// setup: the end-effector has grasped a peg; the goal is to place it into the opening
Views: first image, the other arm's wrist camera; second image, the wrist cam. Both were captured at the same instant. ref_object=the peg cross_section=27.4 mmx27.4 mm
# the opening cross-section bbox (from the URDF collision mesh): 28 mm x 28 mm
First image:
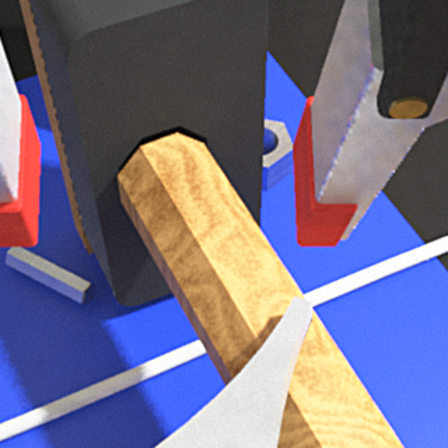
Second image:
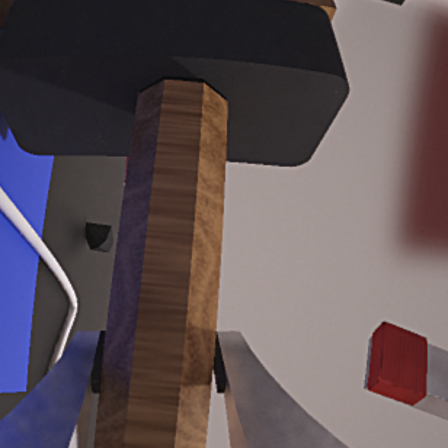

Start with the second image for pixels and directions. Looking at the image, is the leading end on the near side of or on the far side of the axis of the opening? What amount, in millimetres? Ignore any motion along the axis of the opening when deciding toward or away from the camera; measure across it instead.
Near side, 1.8 mm
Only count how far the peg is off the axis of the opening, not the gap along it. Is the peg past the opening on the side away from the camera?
No
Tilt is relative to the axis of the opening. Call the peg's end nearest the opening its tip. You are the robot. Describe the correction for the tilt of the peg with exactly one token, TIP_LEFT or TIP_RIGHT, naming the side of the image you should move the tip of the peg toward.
TIP_LEFT
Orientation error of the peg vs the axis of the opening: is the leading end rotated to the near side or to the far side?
Near side
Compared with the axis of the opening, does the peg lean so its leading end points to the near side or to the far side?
Near side
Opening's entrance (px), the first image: x=164, y=167
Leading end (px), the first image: x=162, y=173
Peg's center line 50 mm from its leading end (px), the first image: x=239, y=299
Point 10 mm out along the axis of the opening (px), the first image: x=177, y=189
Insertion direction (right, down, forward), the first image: [-0.39, -0.77, 0.51]
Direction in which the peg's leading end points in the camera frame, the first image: [-0.43, -0.78, 0.46]
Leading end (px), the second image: x=182, y=108
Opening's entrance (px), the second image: x=180, y=105
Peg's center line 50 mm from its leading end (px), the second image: x=168, y=257
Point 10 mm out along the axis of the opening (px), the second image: x=179, y=130
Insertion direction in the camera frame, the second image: [0.05, -0.96, 0.26]
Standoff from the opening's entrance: 2.4 mm
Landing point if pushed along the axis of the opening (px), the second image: x=182, y=102
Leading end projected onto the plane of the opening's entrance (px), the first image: x=159, y=167
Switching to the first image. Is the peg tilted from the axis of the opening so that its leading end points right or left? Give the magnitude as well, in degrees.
Left, 1°
